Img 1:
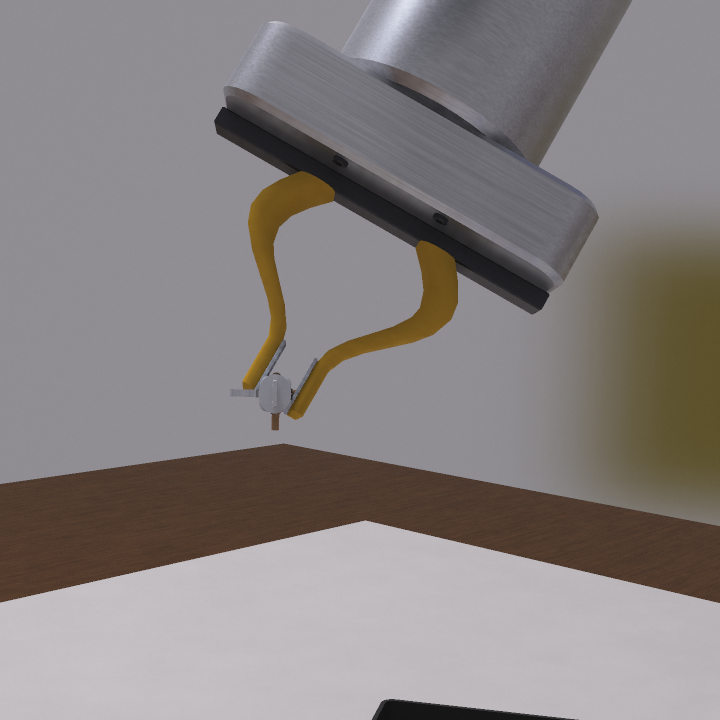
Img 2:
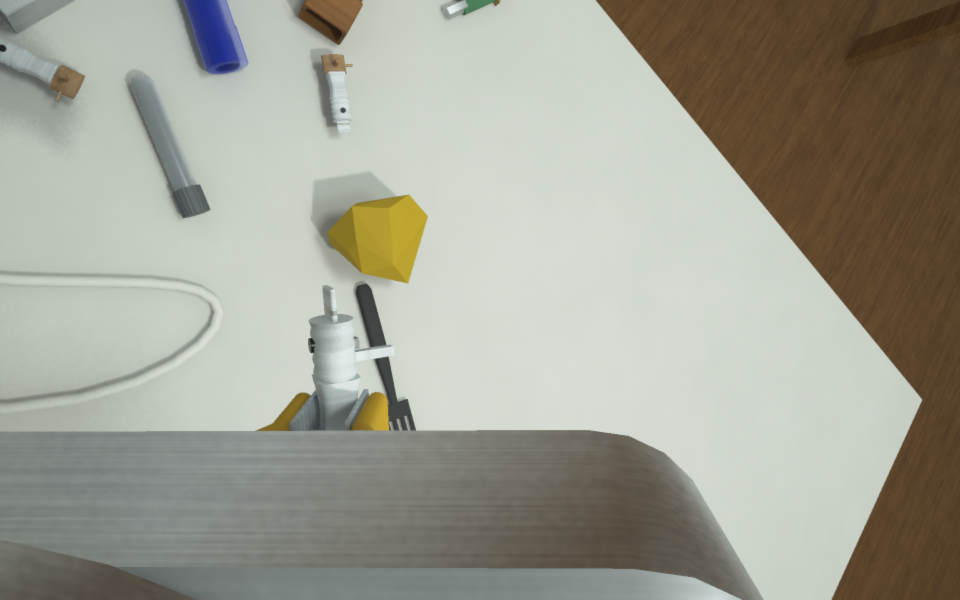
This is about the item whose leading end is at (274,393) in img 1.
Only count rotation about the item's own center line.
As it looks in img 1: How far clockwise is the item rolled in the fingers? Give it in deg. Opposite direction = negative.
-28
